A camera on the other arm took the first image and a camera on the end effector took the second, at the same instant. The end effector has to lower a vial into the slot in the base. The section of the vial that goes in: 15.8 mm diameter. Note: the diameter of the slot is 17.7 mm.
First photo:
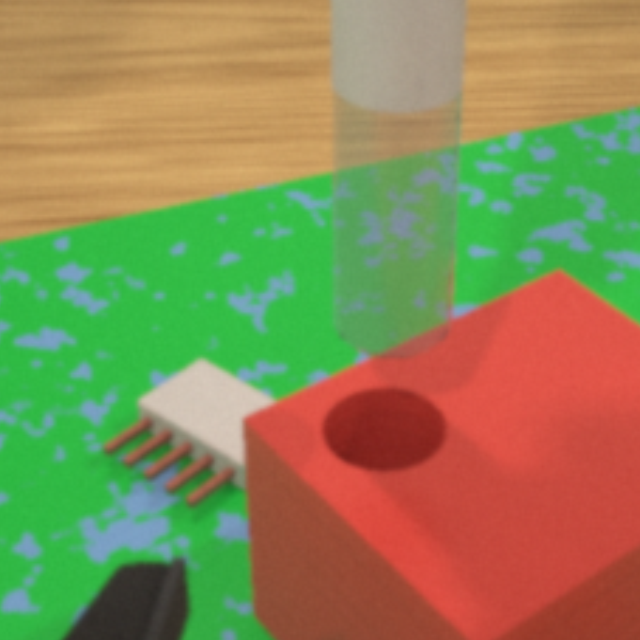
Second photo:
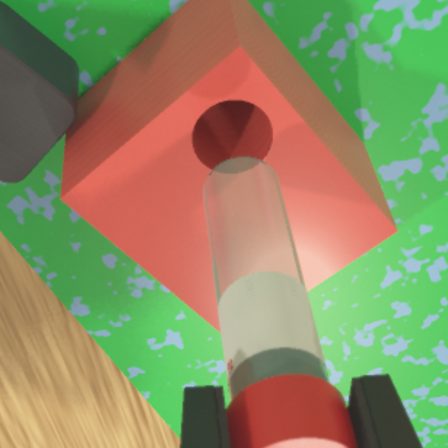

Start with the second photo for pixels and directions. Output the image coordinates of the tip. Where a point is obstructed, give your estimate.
[240, 188]
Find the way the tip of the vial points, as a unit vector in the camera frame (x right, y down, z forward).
[-0.09, -0.71, 0.69]
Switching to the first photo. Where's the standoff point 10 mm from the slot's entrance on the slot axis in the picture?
[385, 373]
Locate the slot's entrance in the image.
[384, 428]
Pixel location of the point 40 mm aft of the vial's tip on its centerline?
[397, 59]
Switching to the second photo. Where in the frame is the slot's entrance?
[232, 138]
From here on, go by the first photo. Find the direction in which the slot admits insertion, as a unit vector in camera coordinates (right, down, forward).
[-0.07, 0.83, 0.55]
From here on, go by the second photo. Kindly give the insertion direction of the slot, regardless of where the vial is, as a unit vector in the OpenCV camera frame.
[-0.08, -0.71, 0.69]
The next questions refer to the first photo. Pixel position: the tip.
[393, 325]
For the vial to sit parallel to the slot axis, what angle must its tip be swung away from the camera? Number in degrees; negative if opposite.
0
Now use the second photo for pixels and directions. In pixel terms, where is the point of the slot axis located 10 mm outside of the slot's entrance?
[237, 162]
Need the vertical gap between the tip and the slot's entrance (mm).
18.5 mm
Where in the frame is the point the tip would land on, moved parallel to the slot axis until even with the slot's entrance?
[232, 141]
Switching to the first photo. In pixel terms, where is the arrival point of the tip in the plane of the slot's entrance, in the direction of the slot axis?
[391, 428]
